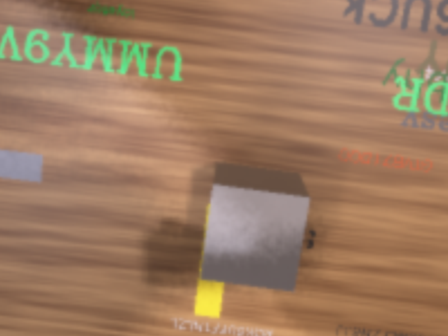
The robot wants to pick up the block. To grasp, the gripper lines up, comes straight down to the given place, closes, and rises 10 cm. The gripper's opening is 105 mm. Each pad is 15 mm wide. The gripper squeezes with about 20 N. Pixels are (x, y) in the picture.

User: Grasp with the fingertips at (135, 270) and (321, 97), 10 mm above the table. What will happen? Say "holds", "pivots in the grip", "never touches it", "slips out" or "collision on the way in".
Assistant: slips out
